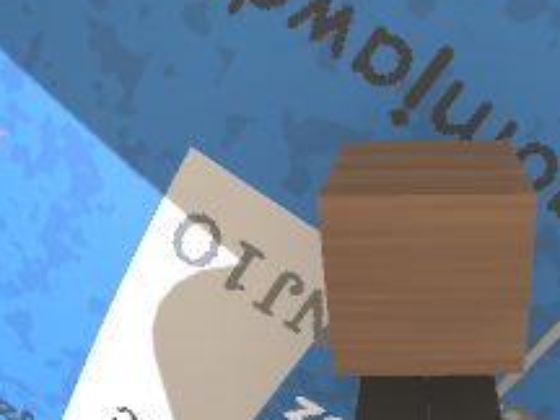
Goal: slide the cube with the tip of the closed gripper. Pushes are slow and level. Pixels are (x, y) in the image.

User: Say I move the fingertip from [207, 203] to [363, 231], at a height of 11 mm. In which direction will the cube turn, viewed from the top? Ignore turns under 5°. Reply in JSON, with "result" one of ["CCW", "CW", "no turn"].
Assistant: {"result": "no turn"}
